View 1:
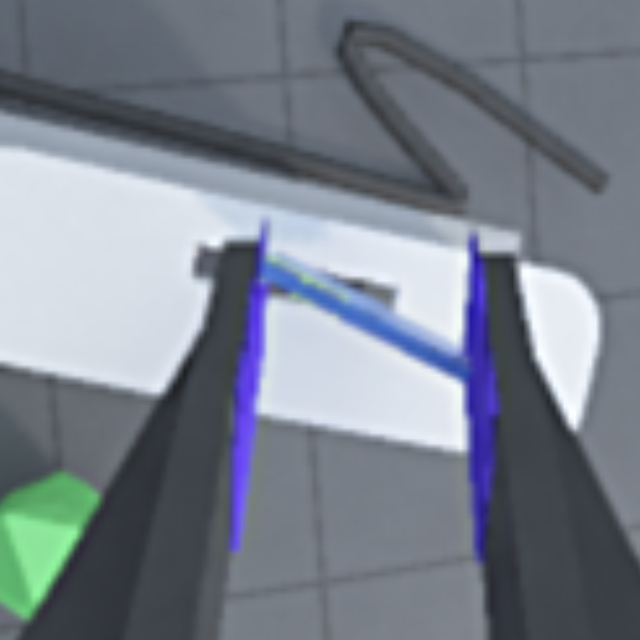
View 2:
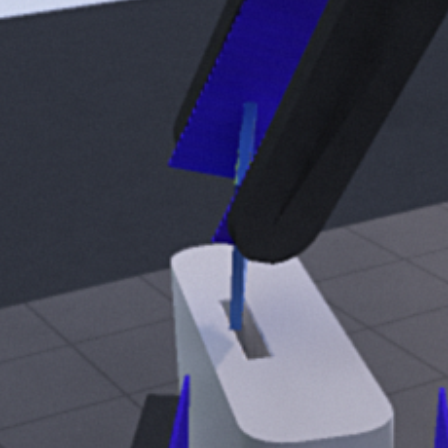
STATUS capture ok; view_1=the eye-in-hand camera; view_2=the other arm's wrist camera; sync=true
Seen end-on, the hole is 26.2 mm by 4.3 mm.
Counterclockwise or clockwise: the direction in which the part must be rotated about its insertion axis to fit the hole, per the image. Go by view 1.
counterclockwise

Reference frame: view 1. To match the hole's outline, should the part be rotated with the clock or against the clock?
against

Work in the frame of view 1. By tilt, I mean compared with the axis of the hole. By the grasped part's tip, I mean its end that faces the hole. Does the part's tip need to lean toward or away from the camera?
It needs to lean toward the camera.

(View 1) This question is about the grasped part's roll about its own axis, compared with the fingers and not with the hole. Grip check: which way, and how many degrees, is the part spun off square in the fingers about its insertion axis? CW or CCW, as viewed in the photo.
CW 25°

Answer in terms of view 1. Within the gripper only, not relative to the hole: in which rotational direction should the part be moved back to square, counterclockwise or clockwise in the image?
Counterclockwise

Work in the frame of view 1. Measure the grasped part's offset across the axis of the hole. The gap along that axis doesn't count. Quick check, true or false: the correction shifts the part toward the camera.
True

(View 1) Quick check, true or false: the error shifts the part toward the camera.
False

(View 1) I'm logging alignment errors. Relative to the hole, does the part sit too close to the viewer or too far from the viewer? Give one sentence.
It sits too far from the viewer.
